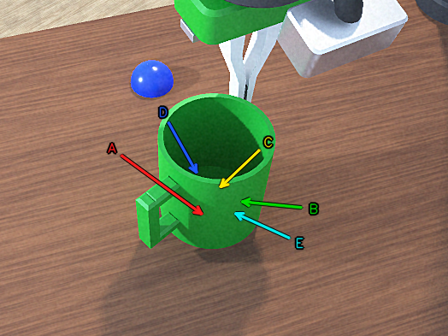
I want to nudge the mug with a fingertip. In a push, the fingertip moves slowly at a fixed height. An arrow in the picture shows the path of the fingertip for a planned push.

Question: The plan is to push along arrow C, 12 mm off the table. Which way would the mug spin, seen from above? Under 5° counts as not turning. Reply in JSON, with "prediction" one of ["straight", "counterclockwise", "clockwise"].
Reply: {"prediction": "straight"}
